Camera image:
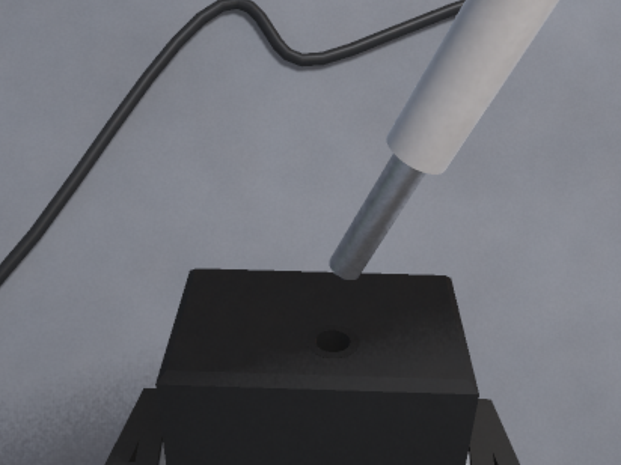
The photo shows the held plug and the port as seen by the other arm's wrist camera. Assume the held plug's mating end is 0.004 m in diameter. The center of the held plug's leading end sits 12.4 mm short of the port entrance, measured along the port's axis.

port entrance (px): (332, 341)
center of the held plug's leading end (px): (342, 271)
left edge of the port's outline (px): (315, 340)
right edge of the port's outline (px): (350, 342)
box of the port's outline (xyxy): [315, 330, 350, 352]
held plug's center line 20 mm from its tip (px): (426, 136)
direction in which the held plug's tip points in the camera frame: [-0.39, 0.67, 0.63]
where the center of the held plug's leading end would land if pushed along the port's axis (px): (338, 352)
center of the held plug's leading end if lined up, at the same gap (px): (336, 260)
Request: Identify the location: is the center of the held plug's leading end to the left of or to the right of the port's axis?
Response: right
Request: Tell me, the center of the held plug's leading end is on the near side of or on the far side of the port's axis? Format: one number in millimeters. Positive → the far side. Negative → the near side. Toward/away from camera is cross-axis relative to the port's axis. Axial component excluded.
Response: -2
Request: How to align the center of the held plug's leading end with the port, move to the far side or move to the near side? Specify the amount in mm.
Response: 2 mm to the far side
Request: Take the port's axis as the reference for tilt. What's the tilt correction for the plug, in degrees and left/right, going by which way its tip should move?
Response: 23° right
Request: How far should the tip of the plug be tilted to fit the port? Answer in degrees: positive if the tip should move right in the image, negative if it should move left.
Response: +23°
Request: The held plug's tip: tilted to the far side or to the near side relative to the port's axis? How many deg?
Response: 8° to the far side
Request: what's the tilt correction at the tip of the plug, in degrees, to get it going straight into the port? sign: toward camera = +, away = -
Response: +8°
